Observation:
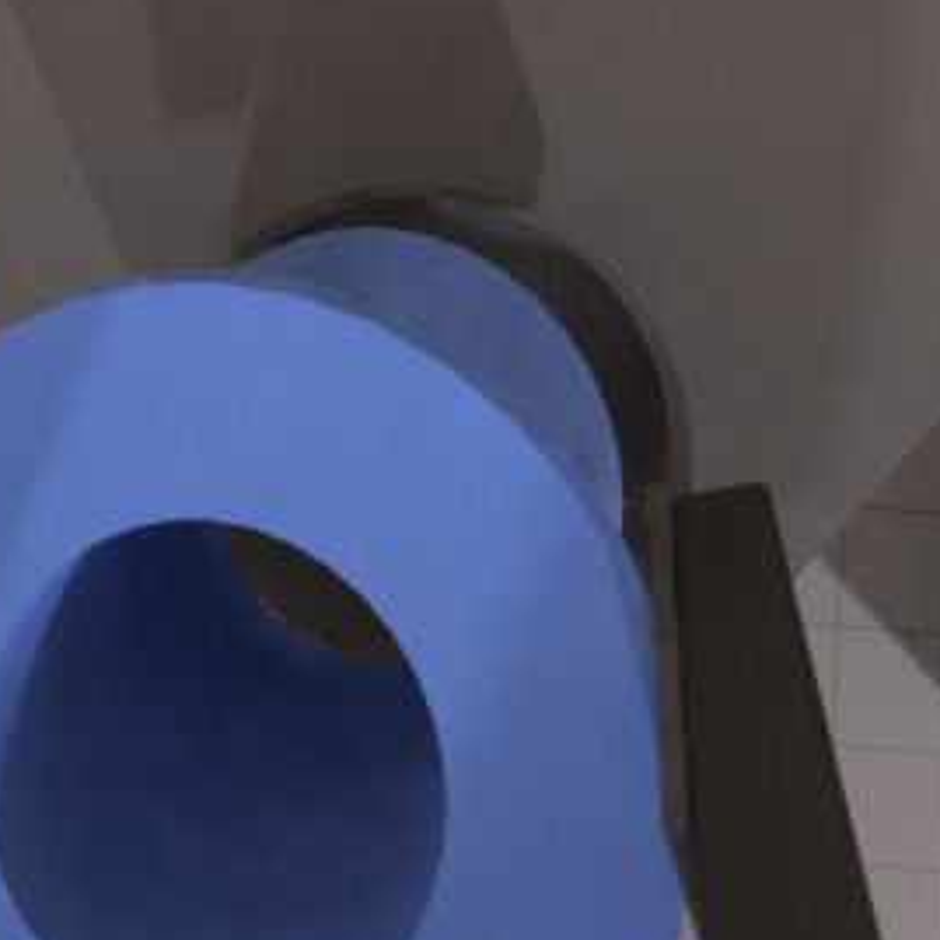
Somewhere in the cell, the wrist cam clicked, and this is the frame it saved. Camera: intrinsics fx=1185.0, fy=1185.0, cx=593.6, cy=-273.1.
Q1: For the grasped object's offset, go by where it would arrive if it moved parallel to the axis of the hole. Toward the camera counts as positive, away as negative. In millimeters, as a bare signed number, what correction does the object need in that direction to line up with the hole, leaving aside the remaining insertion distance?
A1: -4.2
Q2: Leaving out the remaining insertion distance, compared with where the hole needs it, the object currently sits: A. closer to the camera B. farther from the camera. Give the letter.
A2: A
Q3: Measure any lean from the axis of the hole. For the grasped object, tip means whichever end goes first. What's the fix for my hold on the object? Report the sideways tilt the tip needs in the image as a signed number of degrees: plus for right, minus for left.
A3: -7°
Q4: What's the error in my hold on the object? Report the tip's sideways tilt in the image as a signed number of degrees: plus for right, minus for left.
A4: 7°
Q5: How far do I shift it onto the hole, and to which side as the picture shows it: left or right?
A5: 2.5 mm to the right
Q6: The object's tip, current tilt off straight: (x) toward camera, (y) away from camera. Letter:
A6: y
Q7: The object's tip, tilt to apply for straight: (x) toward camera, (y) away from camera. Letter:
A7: x
